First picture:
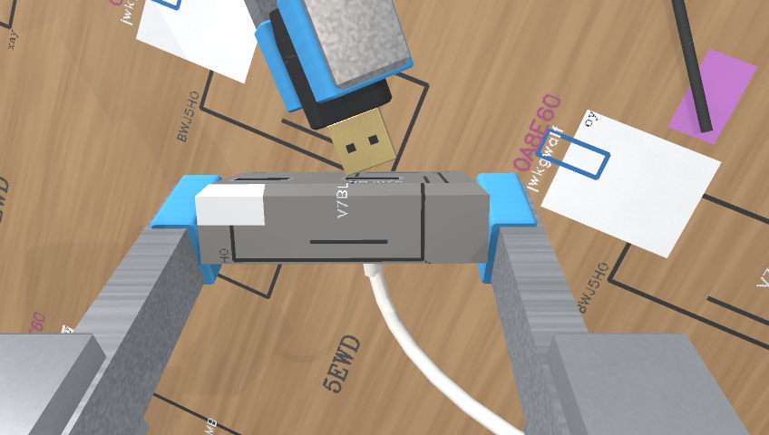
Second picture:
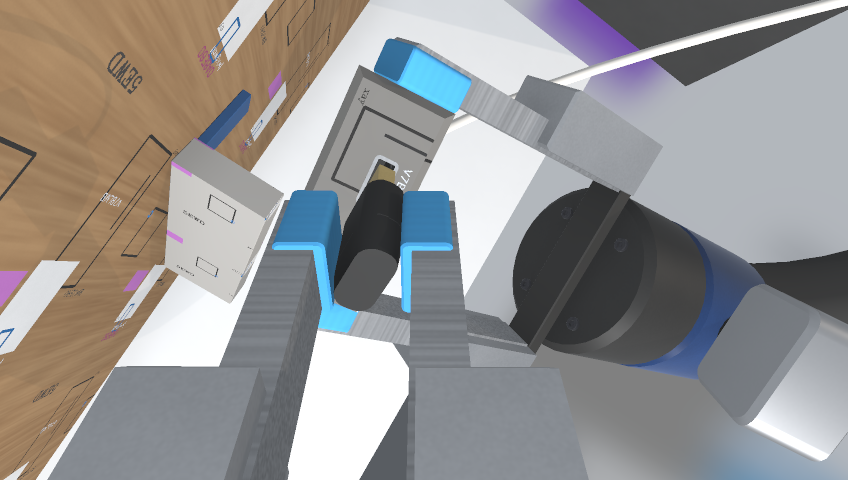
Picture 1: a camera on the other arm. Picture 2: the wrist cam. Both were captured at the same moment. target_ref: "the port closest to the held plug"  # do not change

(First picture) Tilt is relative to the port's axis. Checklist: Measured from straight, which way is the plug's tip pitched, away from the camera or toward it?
The tip is pitched 6° away from the camera.

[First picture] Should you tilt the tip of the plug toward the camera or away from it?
toward

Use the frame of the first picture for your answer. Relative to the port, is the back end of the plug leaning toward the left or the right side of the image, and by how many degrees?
Toward the left side, 20 degrees

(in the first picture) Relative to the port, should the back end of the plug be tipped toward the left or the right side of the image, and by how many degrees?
Toward the right side, 20 degrees
